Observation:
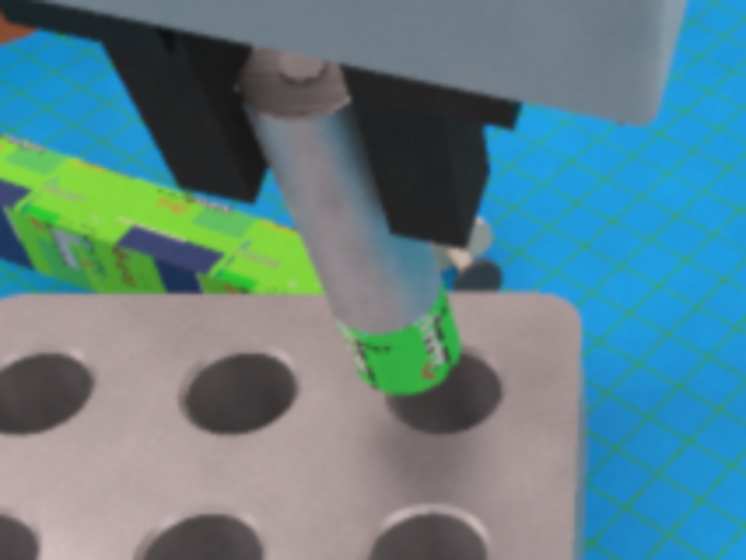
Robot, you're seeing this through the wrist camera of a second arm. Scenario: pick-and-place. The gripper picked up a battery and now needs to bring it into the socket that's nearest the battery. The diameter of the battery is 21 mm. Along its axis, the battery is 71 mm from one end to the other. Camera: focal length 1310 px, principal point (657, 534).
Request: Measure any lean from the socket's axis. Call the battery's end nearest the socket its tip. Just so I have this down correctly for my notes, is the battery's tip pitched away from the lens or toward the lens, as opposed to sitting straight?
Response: Away
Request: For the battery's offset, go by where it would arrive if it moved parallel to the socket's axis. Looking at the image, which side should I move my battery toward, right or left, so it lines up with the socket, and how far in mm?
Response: Right, 5.9 mm
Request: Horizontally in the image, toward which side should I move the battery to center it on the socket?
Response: The right.
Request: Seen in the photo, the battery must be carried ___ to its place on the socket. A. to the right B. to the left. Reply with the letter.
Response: A
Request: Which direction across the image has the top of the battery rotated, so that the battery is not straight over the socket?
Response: Left
